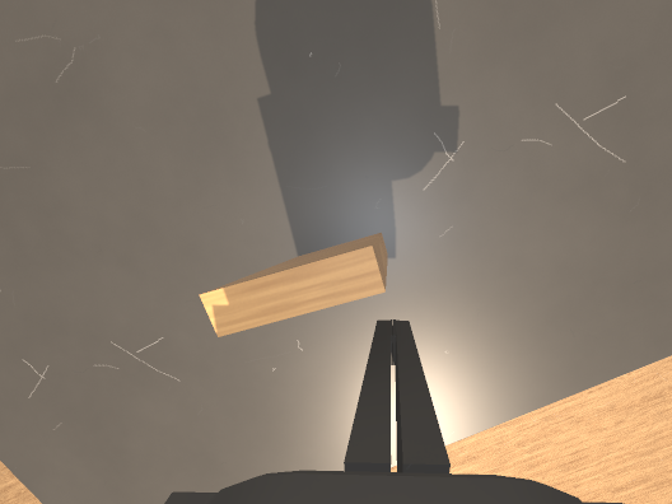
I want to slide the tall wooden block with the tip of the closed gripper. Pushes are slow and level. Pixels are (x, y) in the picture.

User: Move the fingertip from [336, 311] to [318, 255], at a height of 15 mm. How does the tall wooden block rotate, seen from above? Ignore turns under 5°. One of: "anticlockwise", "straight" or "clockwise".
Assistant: clockwise
